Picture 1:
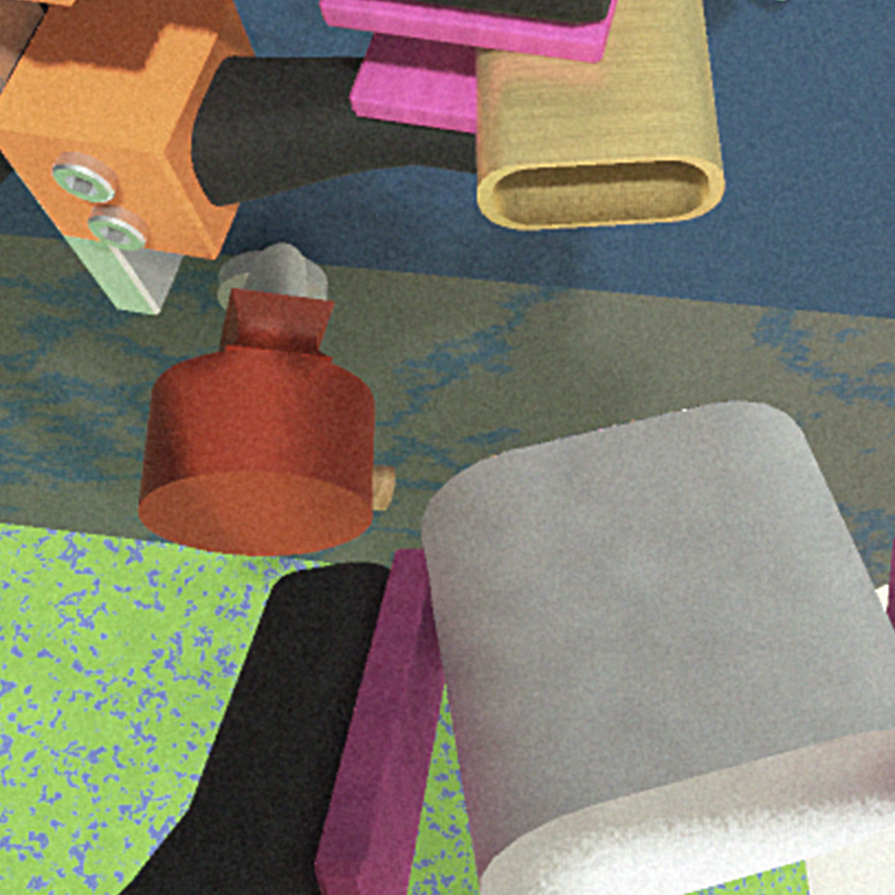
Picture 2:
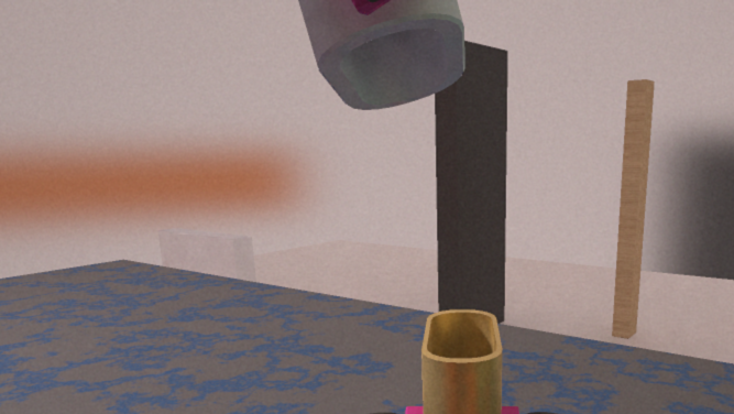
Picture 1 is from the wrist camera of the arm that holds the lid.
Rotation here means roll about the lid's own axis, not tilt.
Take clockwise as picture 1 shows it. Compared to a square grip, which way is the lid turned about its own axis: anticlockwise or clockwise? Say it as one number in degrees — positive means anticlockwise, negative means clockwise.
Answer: 2

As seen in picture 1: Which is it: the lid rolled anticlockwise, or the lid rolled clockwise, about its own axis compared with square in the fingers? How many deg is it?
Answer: 2° anticlockwise

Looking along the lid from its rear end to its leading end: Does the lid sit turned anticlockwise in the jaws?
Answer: Yes

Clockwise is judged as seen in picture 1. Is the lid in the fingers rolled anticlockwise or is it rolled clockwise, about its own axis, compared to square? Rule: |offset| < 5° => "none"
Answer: none
